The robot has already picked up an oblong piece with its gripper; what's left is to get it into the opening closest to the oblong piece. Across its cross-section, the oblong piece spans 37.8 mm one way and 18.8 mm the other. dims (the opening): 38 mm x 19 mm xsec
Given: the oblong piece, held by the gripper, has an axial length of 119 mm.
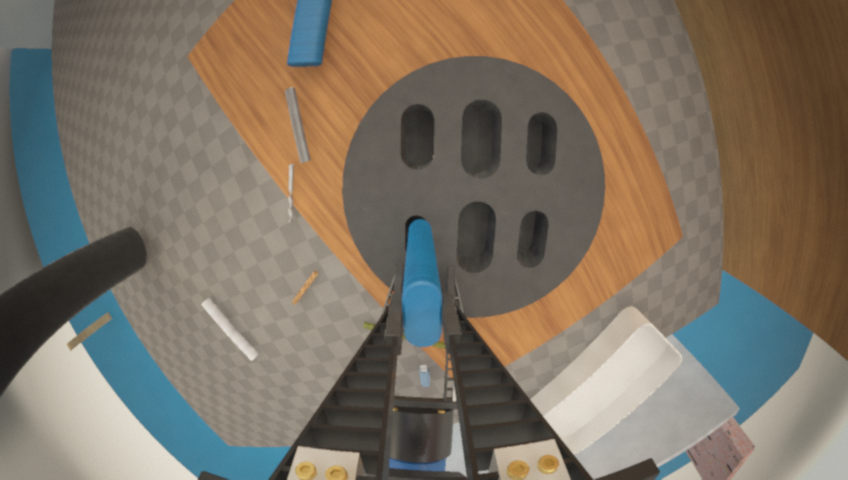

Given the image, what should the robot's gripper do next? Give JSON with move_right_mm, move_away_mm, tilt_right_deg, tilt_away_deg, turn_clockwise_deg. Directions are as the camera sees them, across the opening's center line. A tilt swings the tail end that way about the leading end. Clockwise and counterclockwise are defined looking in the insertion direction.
{"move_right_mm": -4.2, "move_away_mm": -1.9, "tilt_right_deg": -3, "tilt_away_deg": 1, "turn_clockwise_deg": 2}
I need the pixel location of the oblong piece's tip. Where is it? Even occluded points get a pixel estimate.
(420, 241)
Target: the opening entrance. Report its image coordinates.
(416, 237)
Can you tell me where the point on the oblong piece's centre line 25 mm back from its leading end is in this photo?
(420, 251)
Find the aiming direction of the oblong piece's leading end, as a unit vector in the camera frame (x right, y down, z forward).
[-0.02, -0.30, 0.95]
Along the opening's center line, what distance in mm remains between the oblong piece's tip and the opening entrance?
Can't tell exactly at this size: roughly 0 to 18 mm. A closer look would settle it.
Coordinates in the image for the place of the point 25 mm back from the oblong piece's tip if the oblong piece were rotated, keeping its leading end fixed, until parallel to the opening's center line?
(419, 251)
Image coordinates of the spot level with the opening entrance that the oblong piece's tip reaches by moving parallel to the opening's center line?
(420, 239)
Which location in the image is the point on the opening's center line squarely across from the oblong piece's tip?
(415, 238)
